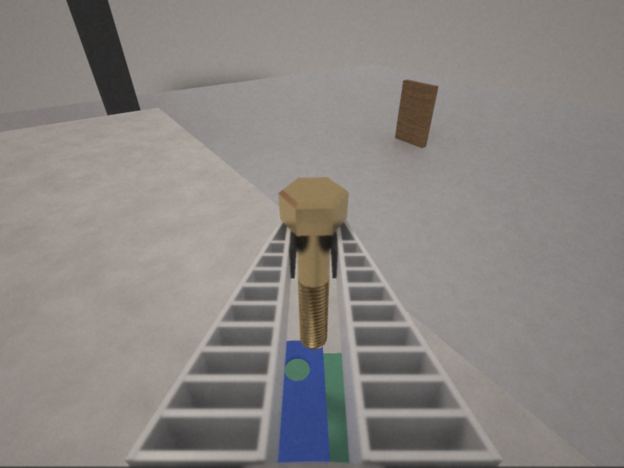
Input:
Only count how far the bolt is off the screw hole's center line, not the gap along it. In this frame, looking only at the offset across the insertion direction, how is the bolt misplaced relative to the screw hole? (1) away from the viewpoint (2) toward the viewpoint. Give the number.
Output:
2
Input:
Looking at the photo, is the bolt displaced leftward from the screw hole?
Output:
No
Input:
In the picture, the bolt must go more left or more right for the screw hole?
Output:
More left
